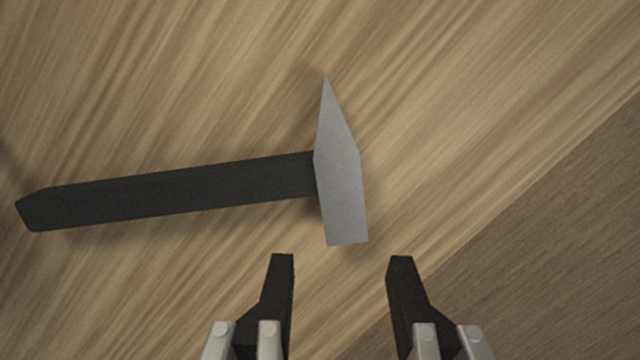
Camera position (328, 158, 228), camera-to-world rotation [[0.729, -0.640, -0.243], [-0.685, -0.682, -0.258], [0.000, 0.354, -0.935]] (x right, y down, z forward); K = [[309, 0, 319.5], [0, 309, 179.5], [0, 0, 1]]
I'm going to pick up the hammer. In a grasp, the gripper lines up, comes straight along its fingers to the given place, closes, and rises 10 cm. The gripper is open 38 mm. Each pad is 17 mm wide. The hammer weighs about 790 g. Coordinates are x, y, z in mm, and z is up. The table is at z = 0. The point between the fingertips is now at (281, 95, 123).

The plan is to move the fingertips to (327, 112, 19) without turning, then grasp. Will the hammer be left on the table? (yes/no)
yes
